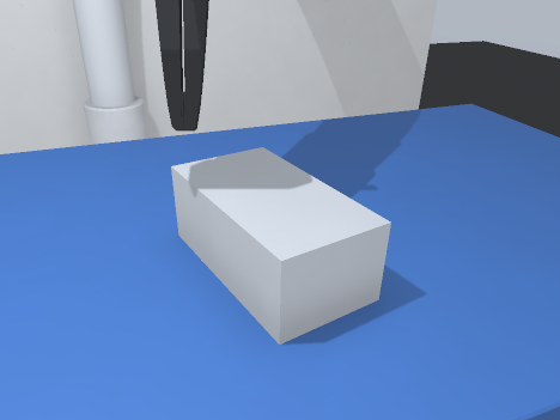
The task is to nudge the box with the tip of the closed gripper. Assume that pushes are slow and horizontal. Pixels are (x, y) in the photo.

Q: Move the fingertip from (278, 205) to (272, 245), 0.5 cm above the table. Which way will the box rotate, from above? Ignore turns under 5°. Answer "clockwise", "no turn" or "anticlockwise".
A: anticlockwise
